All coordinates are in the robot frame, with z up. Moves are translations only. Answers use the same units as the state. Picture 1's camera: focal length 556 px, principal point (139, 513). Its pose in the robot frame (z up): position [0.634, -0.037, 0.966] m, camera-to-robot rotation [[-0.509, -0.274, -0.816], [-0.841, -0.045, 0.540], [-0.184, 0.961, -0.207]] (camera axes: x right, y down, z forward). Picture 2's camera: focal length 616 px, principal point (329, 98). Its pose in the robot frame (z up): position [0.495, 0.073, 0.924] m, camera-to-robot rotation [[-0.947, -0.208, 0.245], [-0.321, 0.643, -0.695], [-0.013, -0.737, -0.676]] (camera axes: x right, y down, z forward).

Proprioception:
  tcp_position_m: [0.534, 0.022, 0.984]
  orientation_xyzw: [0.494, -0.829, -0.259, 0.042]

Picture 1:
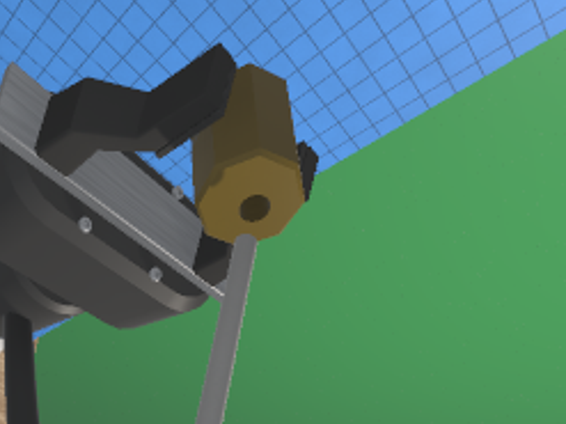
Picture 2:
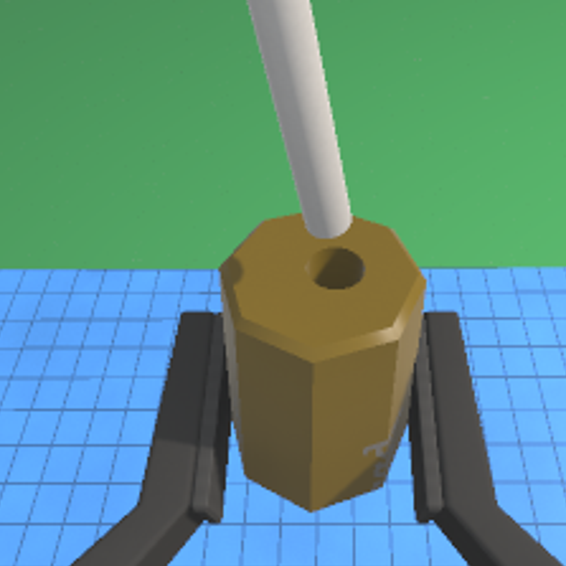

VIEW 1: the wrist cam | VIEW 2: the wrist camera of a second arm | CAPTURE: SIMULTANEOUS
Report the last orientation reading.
[0.494, -0.829, -0.259, 0.042]
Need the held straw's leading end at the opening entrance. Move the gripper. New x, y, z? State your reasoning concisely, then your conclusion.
Now at [0.534, 0.022, 0.984]
Move by [-0.001, 0.000, -0.012]
x: 0.534 - 0.001 = 0.533
y: 0.022 + 0.000 = 0.022
z: 0.984 - 0.012 = 0.972
Answer: [0.533, 0.022, 0.972]
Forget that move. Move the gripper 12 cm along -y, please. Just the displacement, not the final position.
[0.000, -0.120, 0.000]
